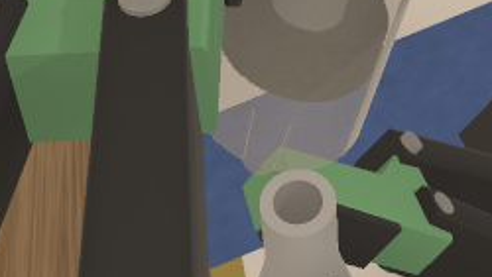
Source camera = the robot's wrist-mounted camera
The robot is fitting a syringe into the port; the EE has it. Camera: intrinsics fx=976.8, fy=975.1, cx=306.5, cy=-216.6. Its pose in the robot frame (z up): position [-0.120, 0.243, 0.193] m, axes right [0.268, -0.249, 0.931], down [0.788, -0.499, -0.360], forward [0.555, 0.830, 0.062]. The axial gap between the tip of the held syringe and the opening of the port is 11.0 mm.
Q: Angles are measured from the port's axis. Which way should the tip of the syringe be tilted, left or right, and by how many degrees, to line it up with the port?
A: Right, 15 degrees
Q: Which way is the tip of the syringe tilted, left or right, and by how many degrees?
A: Left, 15 degrees
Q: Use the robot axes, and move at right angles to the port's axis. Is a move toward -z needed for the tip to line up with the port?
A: no
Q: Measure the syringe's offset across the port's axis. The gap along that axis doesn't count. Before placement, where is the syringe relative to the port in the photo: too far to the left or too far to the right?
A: It's too far to the left.
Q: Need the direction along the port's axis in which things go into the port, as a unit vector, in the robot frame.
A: [0.97, 0.00, -0.23]
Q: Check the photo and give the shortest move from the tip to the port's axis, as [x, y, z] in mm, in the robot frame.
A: [1.2, -0.3, 5.0]
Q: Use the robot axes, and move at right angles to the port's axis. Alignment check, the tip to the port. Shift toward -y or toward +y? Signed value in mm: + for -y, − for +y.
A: 0.3
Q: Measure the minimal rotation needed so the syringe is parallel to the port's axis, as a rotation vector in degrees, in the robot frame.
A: [-1, -15, -3]
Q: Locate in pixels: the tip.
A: (259, 161)
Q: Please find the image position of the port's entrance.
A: (297, 201)
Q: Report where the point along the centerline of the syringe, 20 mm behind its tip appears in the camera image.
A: (288, 66)
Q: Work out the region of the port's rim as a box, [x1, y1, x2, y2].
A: [273, 180, 322, 224]
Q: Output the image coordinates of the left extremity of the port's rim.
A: (273, 204)
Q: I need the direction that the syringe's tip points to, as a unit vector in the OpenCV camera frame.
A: [-0.22, 0.83, 0.50]
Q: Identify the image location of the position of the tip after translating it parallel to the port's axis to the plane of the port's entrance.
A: (264, 208)
